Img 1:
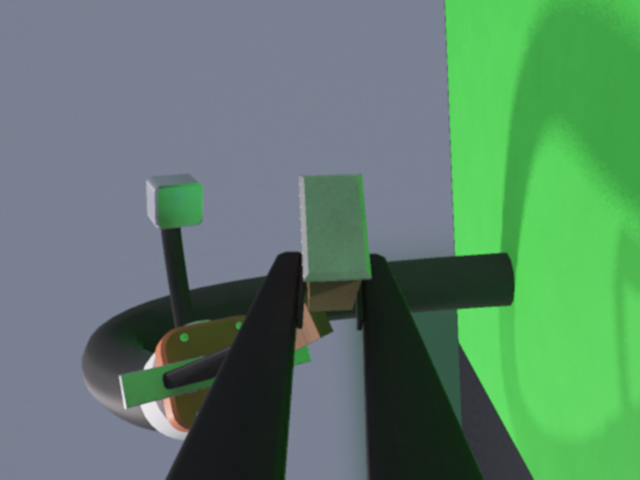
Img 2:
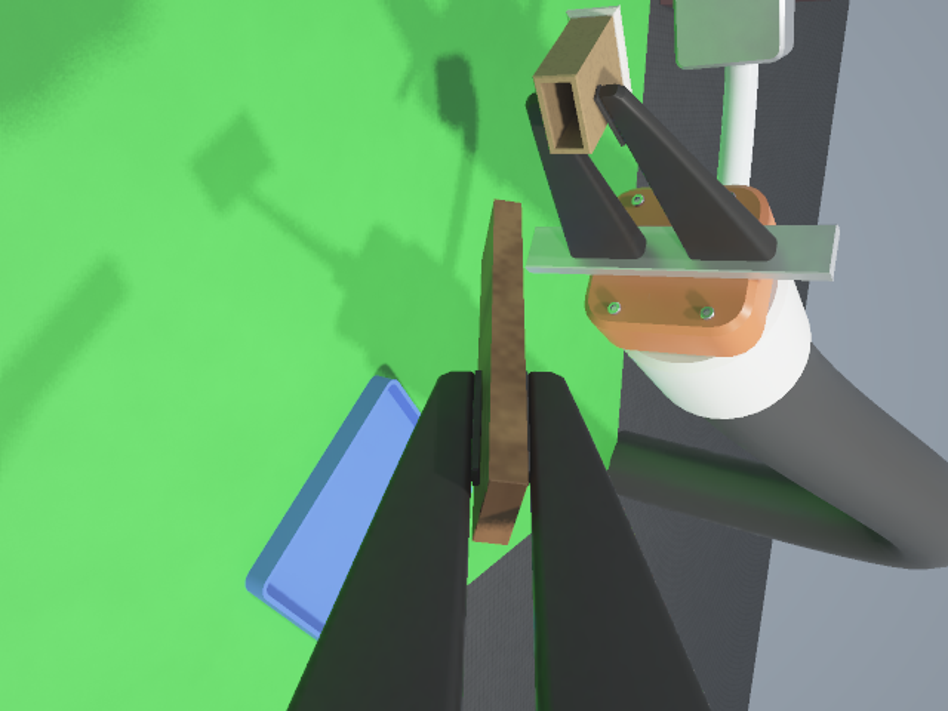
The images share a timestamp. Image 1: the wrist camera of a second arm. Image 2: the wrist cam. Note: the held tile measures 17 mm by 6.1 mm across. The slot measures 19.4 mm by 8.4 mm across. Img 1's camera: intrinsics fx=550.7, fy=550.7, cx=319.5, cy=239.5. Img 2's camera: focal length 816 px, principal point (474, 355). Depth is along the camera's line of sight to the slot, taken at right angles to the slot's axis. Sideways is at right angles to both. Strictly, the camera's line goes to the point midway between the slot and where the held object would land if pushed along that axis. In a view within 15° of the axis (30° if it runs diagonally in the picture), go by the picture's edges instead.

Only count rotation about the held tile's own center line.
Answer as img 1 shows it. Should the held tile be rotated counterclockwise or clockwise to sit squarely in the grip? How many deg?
clockwise, 10 degrees
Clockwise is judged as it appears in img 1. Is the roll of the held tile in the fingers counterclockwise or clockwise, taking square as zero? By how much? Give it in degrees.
counterclockwise, 10 degrees
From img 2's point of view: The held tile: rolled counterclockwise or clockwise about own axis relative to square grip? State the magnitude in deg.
clockwise, 10 degrees
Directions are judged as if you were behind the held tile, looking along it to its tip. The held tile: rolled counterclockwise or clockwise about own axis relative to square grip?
clockwise
